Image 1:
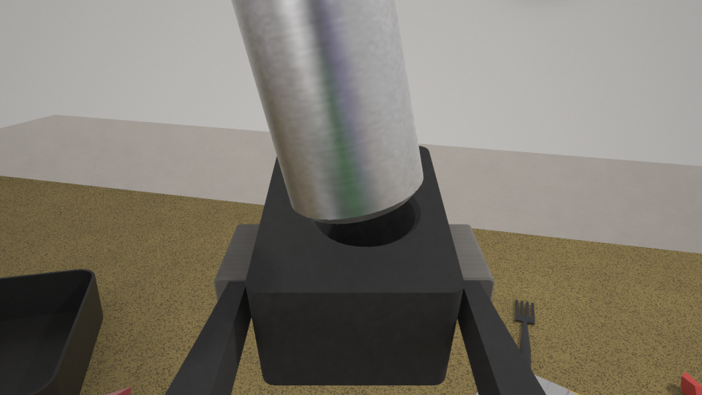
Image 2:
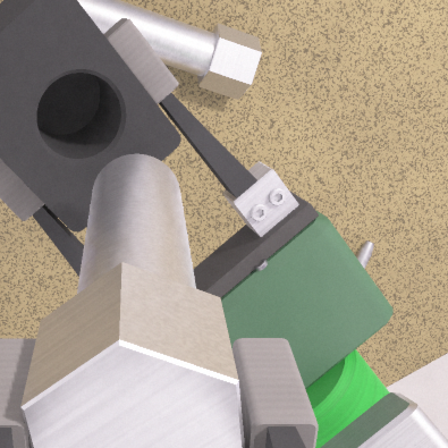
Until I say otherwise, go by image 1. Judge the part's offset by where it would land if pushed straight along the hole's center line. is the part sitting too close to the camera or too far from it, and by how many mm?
too close to the camera, 21 mm

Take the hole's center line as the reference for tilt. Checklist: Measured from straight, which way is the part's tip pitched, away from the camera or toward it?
The tip is pitched 11° toward the camera.

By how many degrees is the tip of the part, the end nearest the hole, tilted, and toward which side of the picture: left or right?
12° to the right

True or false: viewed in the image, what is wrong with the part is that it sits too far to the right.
False

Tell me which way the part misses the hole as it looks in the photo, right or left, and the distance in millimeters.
Left, 1 millimeter

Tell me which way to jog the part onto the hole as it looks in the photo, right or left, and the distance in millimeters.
Right, 1 millimeter
